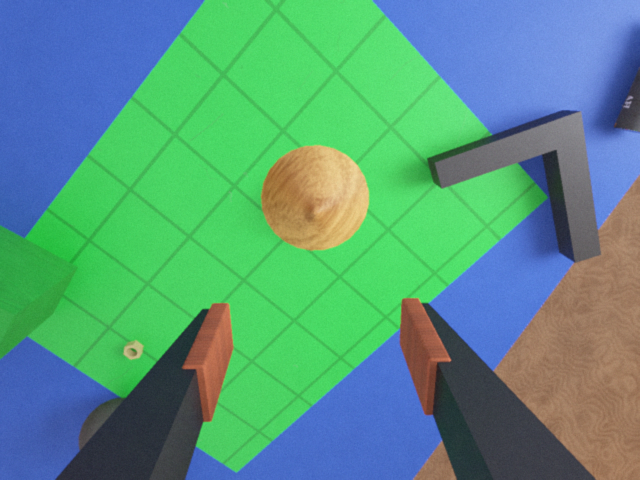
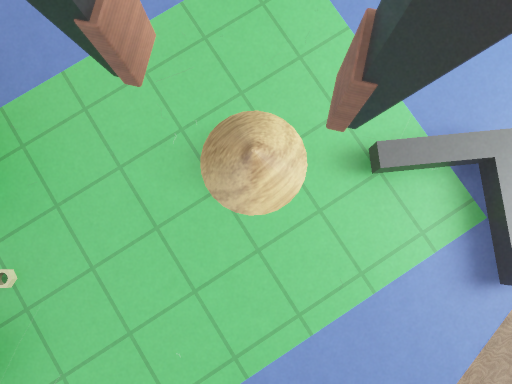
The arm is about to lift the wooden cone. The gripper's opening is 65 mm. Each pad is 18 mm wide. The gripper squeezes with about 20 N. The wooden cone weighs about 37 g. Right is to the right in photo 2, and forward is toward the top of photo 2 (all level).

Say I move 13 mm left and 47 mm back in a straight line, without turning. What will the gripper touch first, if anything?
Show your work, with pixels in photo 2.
Path of the gripper's tip: (239, 80) to (199, 215)
Height above the table: 165 mm to 165 mm
Nothing is in the way.
Answer: Nothing
